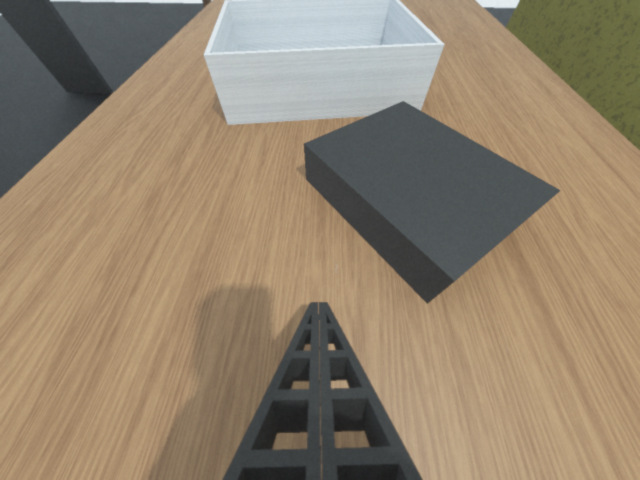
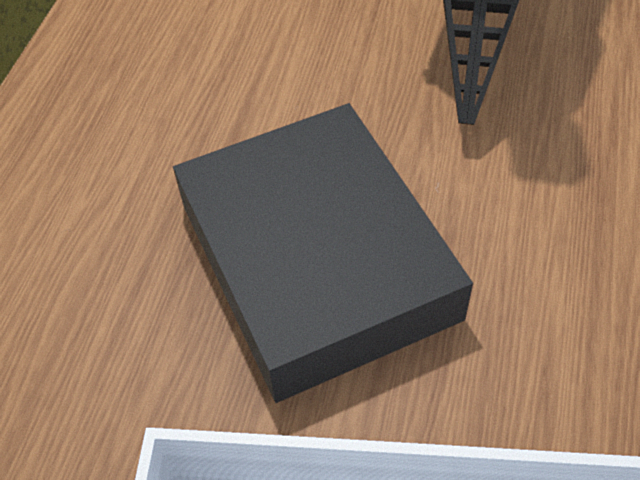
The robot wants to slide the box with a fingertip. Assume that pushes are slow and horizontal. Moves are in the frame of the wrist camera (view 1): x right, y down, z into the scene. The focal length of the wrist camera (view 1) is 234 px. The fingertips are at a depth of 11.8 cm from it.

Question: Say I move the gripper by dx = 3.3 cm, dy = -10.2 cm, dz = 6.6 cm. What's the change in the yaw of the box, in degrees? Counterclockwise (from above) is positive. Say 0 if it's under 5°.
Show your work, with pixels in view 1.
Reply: The push goes from (318, 305) to (361, 152).
In view 1, it goes mostly up.
The center of mass is at (413, 184). Projected to the push's height, it's at (414, 180).
The push's line passes left of the center of mass.
Pushing up, left of the center of mass, turns it clockwise.
Answer: -30
